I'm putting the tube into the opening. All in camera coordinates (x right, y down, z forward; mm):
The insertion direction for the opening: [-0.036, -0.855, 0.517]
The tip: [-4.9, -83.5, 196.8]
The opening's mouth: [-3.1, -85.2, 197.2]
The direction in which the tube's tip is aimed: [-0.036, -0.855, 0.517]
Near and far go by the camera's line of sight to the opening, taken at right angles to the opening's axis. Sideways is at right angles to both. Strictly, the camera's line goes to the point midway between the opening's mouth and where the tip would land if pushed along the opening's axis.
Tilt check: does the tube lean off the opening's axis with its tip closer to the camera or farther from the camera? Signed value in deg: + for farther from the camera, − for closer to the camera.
0
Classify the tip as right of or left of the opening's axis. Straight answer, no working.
Left
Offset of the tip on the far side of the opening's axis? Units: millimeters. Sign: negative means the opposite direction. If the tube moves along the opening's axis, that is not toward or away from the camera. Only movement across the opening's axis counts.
0.5
